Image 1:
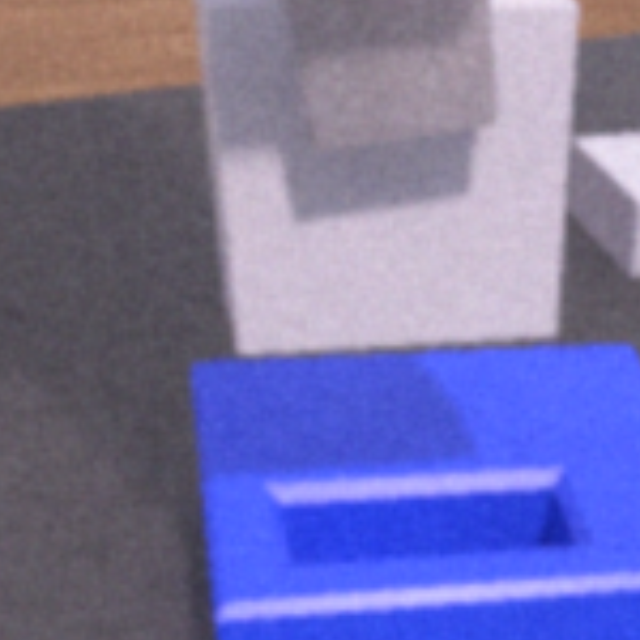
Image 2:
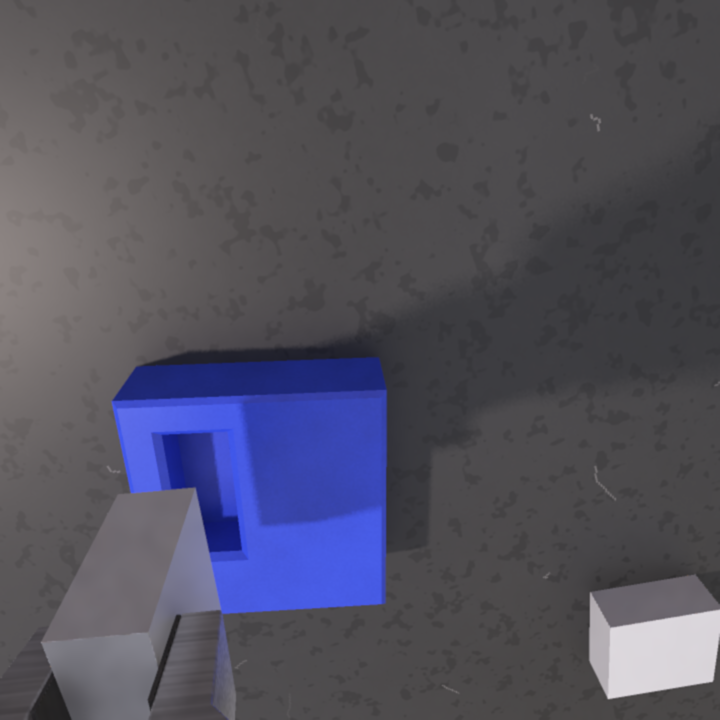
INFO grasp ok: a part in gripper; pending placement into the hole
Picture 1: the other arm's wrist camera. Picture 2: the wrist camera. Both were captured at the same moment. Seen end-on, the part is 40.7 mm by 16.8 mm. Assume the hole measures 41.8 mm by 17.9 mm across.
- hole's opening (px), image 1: (428, 514)
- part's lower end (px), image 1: (389, 316)
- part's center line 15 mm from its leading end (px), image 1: (387, 198)
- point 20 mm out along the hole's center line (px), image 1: (429, 387)
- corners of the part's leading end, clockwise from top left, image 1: (224, 296), (523, 281), (555, 336), (239, 355)
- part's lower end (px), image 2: (174, 562)
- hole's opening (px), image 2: (202, 499)
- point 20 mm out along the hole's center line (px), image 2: (188, 549)
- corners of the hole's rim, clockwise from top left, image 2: (159, 438), (226, 435), (241, 555), (181, 558)
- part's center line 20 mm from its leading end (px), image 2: (151, 633)
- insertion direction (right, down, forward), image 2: [-0.06, -0.40, 0.91]
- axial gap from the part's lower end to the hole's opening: 30.4 mm
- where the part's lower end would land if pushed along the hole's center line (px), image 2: (199, 484)
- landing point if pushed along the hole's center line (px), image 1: (392, 518)
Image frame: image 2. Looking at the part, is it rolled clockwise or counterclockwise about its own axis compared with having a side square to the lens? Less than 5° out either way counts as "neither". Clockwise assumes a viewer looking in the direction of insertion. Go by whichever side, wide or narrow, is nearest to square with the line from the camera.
counterclockwise
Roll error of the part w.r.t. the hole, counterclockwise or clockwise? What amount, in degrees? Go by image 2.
3° counterclockwise
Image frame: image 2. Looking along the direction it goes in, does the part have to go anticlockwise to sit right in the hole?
No
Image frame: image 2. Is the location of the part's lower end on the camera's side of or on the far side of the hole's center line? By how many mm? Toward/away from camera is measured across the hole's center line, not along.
4.9 mm to the camera's side
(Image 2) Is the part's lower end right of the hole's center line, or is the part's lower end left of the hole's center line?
left
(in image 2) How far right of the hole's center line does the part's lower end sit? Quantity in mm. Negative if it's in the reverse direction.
-2.2
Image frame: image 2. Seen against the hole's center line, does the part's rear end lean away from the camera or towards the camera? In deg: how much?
0°
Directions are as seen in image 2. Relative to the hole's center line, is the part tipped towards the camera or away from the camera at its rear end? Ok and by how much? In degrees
0°
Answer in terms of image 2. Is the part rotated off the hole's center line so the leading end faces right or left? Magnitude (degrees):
0°
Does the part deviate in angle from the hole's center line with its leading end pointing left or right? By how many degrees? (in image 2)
0°
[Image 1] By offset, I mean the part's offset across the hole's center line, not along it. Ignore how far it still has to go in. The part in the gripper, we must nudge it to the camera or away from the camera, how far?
Away from the camera, 1.1 mm.
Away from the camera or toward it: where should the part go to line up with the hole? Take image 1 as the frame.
Away from it
